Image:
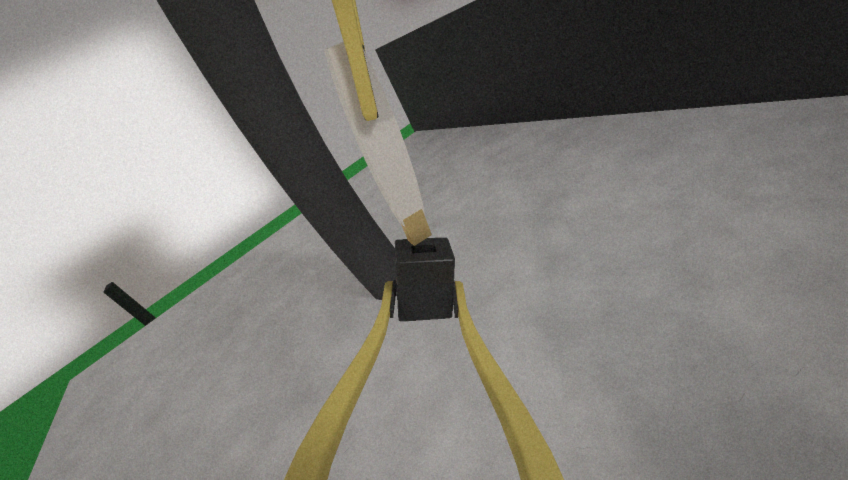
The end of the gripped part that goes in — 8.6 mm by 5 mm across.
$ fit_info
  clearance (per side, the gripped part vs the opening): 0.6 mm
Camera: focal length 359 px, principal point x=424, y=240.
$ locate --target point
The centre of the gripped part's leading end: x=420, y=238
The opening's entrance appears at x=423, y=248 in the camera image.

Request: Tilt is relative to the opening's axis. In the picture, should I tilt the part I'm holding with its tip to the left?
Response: Yes
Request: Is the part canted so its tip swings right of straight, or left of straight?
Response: Right
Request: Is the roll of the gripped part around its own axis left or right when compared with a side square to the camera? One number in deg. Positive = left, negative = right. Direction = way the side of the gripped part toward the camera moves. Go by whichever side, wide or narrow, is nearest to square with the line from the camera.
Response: -17
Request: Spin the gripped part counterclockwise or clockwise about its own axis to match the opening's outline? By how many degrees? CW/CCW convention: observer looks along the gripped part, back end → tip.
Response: clockwise, 23°
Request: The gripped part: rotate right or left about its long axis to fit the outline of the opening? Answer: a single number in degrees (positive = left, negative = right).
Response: +23
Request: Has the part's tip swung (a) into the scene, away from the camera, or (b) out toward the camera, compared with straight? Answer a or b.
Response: a
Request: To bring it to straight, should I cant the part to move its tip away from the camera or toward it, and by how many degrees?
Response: Tip toward the camera, 8°
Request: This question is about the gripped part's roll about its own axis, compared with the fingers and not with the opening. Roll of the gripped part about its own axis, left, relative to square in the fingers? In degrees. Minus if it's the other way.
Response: -22
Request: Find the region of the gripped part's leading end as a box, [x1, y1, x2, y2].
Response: [408, 230, 431, 245]
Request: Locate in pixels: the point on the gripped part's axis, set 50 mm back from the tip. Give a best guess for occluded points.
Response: x=370, y=117
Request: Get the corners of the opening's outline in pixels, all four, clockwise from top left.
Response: x=410, y=245, x=434, y=244, x=436, y=252, x=412, y=253
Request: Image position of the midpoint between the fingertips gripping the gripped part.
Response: x=372, y=116
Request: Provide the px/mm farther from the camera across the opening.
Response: 1.2
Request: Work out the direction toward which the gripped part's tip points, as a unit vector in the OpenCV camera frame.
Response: [0.31, 0.77, 0.56]
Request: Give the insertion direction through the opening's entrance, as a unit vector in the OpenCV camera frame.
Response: [0.00, 0.88, 0.47]
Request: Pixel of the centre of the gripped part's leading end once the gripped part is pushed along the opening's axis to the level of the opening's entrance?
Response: x=420, y=248
